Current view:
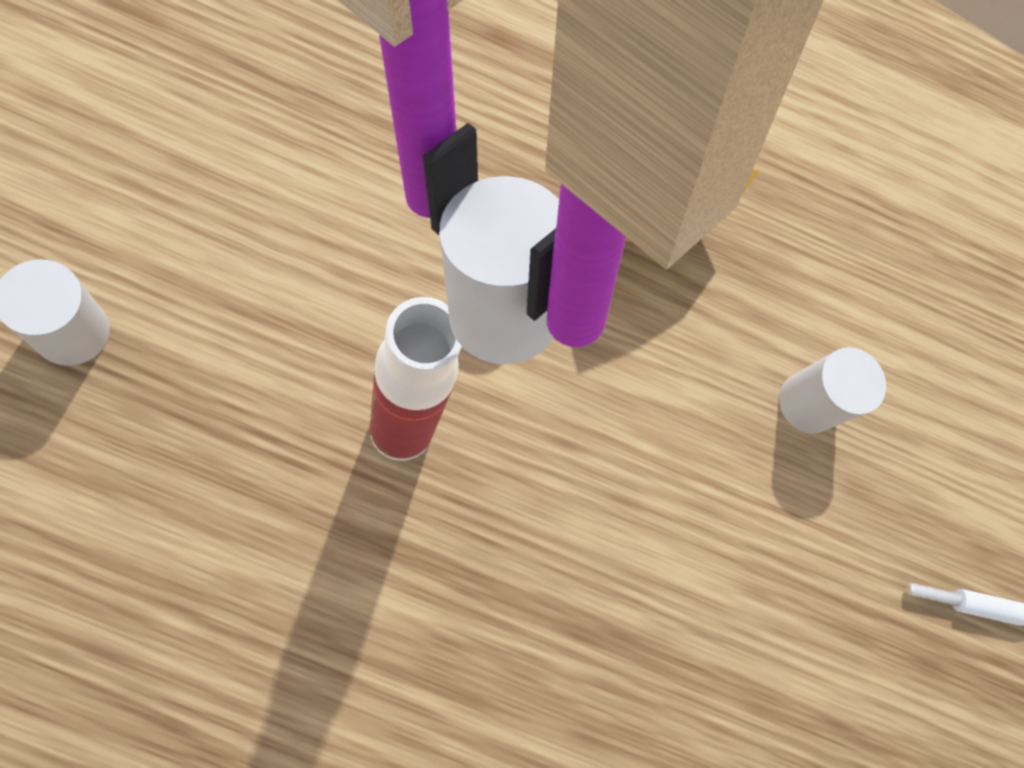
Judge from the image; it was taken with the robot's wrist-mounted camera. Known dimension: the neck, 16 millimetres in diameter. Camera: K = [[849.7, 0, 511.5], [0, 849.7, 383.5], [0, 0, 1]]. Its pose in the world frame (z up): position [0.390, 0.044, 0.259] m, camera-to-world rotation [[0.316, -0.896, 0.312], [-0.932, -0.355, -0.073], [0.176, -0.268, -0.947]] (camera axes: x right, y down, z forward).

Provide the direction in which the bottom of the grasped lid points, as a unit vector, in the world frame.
[-0.09, -0.20, -0.97]
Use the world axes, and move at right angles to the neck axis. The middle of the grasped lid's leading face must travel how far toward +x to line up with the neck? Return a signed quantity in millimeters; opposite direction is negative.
-4.2
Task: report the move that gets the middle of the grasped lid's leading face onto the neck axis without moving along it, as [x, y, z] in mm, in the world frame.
[-4.2, 13.5, 0.0]
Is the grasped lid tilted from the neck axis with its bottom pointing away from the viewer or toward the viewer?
toward
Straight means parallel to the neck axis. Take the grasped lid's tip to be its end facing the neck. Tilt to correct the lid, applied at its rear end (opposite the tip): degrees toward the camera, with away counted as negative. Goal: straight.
5.7°
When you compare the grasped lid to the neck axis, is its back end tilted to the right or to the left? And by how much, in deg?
left, 11.5°
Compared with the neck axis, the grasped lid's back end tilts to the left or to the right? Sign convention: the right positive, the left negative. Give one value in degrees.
-11.5
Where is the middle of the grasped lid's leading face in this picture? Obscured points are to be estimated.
(504, 315)
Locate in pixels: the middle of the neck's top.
(425, 333)
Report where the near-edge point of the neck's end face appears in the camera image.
(411, 367)
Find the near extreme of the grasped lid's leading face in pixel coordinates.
(486, 362)
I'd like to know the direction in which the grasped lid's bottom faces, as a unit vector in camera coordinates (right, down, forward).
[-0.01, 0.42, 0.91]
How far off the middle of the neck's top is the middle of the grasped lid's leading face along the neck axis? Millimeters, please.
14.3 mm
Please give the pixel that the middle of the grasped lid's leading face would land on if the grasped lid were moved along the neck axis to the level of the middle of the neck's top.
(492, 338)
